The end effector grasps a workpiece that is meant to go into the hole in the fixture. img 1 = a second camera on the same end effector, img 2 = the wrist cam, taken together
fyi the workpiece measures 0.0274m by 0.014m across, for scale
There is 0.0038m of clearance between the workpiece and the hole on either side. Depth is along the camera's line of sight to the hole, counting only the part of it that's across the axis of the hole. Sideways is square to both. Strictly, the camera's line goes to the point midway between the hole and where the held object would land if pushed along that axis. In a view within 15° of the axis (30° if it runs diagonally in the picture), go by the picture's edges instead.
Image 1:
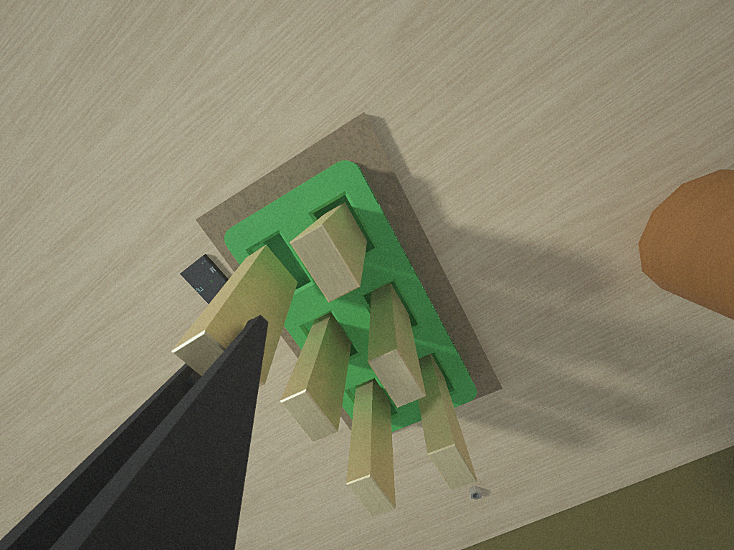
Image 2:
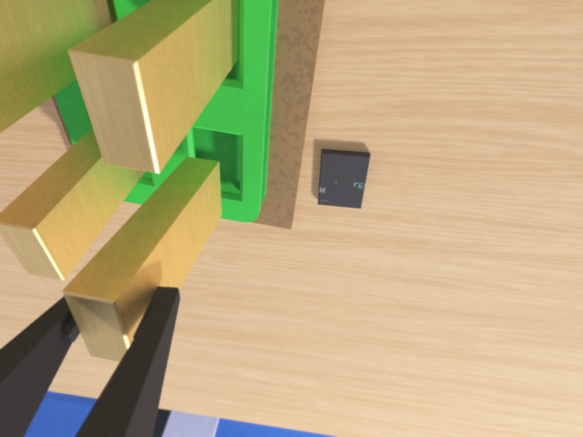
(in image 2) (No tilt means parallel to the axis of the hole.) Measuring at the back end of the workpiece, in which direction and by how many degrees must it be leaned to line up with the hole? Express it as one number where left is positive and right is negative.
-5°
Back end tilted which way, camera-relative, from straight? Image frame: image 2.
Toward the camera.
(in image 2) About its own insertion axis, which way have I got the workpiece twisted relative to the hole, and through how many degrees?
Counterclockwise, through 3 degrees.
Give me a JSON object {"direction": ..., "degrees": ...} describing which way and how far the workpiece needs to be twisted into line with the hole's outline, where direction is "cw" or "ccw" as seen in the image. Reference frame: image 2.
{"direction": "cw", "degrees": 3}
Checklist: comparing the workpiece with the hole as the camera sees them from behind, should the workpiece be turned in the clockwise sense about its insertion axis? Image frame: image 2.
Yes
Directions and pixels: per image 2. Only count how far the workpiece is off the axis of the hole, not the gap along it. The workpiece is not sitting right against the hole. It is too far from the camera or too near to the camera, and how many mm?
Too far from the camera, by 2 mm.
